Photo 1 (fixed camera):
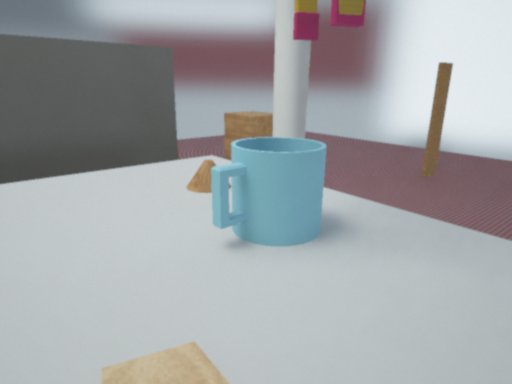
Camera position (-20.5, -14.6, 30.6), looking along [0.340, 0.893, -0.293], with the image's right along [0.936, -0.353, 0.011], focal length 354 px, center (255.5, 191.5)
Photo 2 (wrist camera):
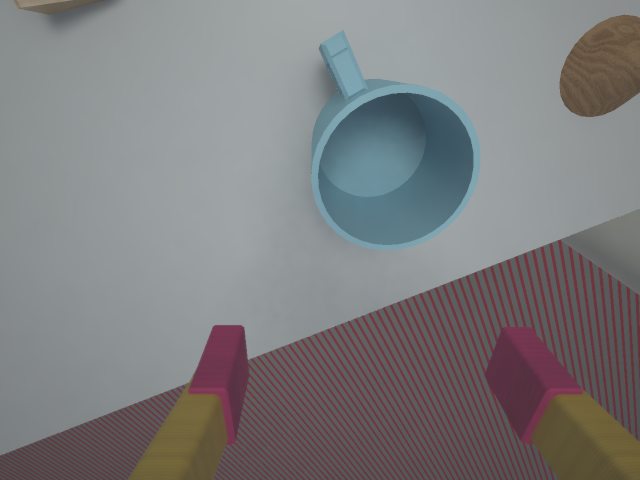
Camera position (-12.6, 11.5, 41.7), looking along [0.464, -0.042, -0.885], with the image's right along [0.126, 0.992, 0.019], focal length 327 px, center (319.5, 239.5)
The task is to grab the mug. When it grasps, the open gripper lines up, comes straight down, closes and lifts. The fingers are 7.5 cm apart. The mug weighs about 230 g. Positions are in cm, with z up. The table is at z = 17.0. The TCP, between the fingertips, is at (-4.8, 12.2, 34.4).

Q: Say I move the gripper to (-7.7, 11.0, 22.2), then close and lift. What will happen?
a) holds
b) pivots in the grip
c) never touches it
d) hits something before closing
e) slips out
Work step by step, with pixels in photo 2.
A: Open fingertips: (253, 160) and (379, 162)
Their height above the table: 5.2 cm
Way in: clear.
The fingers overlap it by 3.1 cm from their tips.
Width at the pads: 0.4 cm
Once gripped, the pads press on it about 5° from head-on.
Weight: about 230 g
Center of mass: (375, 147), 3.9 cm horizontally from the middle of where it's gripped
The pads can hold that.
Answer: a

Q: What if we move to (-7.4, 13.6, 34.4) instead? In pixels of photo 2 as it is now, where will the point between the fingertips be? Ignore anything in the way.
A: (417, 275)

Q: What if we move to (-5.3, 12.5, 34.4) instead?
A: (380, 337)

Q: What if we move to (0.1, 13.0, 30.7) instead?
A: (380, 363)

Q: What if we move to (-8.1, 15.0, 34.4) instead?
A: (473, 247)

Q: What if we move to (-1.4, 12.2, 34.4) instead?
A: (375, 420)

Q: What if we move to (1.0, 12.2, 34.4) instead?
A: (378, 458)

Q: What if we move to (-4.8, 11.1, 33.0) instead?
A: (333, 322)
